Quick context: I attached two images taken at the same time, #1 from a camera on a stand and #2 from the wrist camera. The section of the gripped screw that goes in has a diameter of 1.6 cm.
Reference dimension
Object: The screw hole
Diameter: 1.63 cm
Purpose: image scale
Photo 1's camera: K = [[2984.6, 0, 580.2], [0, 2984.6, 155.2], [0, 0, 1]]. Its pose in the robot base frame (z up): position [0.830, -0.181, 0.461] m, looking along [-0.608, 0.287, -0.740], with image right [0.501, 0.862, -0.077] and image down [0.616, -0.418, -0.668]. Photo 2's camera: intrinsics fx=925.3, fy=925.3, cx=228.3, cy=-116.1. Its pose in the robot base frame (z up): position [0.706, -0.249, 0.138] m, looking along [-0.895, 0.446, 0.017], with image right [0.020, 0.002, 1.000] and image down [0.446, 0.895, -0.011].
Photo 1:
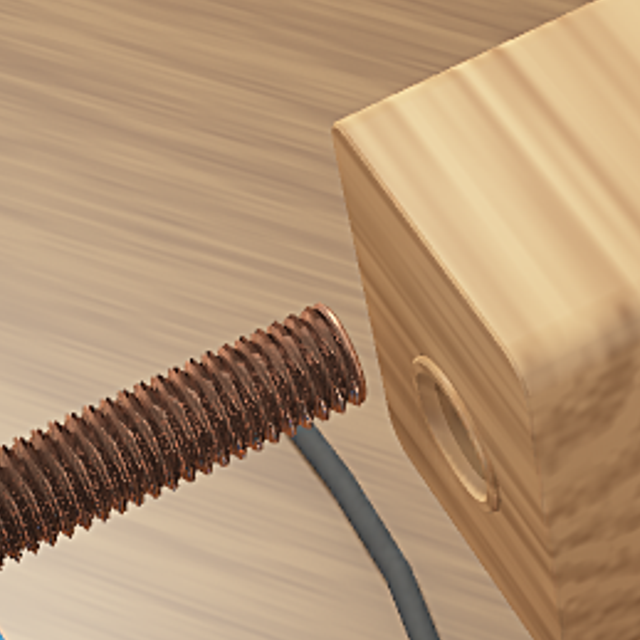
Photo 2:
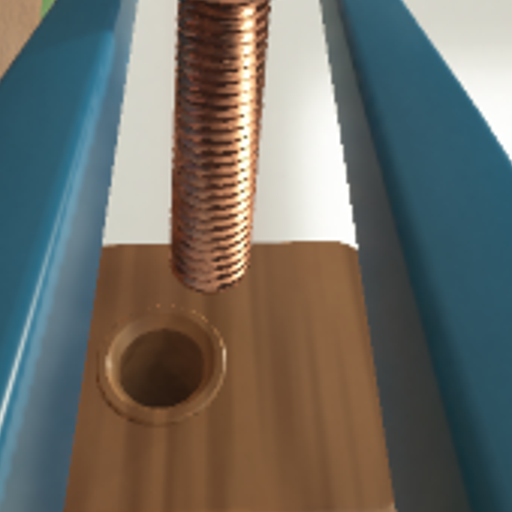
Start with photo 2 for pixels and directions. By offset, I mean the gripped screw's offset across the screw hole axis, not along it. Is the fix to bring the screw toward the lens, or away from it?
Toward the lens, 14.4 mm.

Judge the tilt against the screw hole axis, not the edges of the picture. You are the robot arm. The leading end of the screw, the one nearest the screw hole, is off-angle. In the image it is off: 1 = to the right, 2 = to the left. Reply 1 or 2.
2

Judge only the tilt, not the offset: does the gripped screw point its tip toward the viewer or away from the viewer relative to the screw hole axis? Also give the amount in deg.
0 deg
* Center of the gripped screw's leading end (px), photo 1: x=342, y=352
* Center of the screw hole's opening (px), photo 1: x=451, y=436
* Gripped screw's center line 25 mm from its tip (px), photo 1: x=180, y=425
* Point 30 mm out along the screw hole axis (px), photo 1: x=259, y=534
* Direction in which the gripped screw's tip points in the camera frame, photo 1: [0.87, -0.38, 0.32]
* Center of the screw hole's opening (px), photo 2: x=161, y=359
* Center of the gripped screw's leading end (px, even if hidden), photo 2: x=209, y=262
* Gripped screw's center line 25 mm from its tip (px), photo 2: x=214, y=165
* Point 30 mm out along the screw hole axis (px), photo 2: x=155, y=243
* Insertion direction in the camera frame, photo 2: [0.00, 0.89, 0.45]
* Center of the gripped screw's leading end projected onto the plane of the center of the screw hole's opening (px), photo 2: x=209, y=291
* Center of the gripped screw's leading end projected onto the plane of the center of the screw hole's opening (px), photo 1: x=394, y=326

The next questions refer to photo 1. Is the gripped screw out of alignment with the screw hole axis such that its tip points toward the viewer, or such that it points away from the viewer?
Away

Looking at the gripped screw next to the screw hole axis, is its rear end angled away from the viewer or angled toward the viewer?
Toward
